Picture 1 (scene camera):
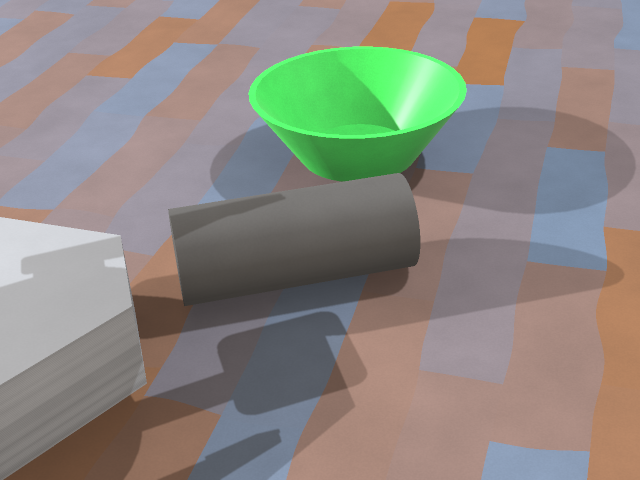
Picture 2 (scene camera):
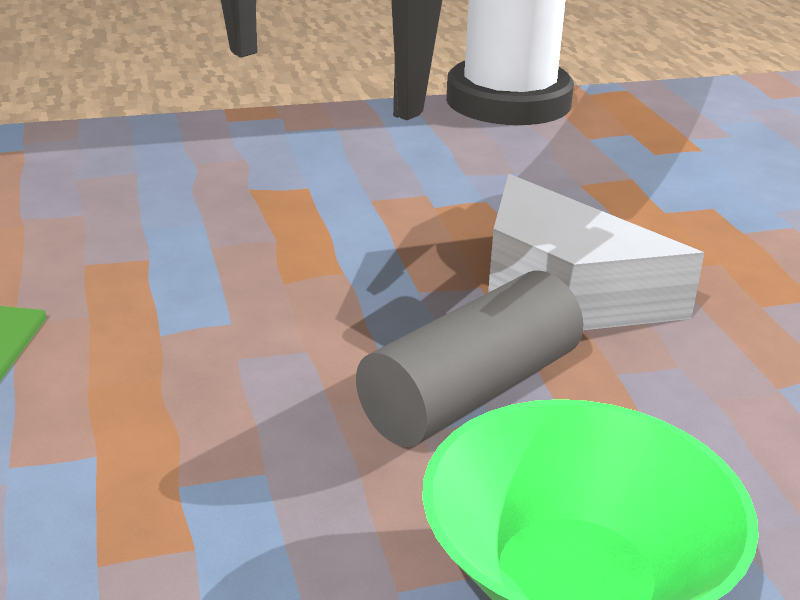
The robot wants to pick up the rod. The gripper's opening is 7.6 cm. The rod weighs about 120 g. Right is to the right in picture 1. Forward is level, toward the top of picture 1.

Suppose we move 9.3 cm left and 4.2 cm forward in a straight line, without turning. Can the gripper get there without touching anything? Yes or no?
Yes
